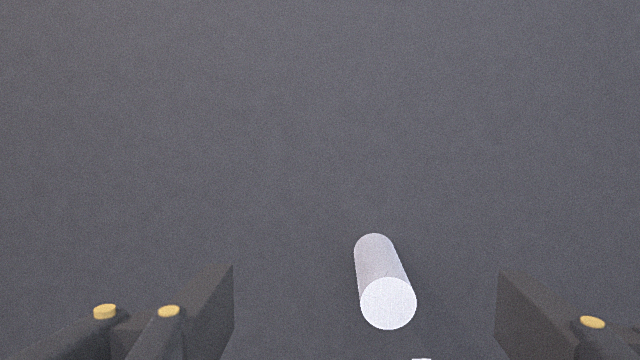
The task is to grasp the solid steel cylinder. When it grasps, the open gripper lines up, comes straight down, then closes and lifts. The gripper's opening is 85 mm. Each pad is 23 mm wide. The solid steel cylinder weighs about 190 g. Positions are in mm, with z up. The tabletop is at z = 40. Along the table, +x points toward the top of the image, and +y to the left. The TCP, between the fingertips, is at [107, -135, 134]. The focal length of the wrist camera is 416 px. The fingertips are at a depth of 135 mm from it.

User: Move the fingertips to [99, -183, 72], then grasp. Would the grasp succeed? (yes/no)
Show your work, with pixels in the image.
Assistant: Open fingertips: [366, 259] and [549, 263]
Their height above the table: 32 mm
Way in: a finger hits the solid steel cylinder at [371, 313].
Answer: no
